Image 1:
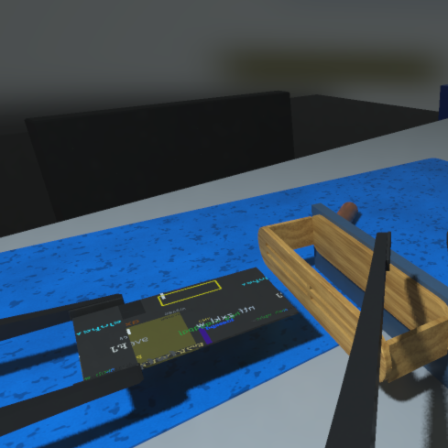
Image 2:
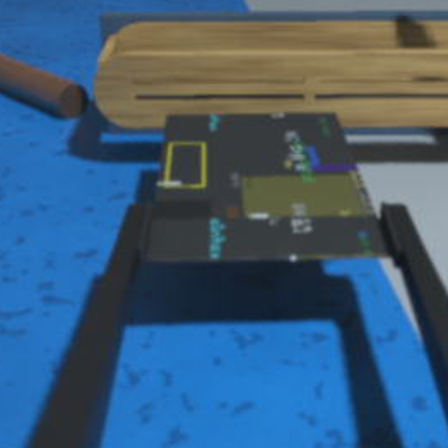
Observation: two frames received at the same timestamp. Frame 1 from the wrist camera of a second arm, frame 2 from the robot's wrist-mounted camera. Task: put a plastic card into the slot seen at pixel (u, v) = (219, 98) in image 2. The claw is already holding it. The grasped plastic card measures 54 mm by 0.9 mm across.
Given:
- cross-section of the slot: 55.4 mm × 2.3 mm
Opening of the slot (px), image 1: (285, 271)
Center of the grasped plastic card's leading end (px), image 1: (276, 288)
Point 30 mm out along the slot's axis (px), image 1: (229, 287)
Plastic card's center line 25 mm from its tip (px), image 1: (227, 303)
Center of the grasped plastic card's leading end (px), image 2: (251, 114)
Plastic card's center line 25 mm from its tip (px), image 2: (255, 146)
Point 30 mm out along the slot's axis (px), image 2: (218, 133)
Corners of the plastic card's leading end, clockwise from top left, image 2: (170, 114), (331, 111), (330, 114), (170, 117)
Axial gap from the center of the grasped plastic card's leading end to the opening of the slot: 9.5 mm
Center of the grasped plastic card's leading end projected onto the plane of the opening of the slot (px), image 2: (250, 103)
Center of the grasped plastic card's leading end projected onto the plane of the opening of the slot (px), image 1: (293, 282)
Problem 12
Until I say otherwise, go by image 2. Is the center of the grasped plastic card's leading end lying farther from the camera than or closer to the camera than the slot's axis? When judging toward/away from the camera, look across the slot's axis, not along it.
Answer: Farther
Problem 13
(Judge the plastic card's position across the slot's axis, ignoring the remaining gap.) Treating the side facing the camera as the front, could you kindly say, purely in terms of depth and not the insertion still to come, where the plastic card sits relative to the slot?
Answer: Behind it
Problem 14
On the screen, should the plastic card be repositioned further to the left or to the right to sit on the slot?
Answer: It should be repositioned further to the left.
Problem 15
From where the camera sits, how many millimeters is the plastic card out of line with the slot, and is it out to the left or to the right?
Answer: 10.0 mm, to the right
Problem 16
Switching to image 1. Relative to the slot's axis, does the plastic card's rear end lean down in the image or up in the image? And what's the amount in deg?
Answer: 1 degree down
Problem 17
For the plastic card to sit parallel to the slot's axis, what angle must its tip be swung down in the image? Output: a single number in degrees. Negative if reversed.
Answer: 1
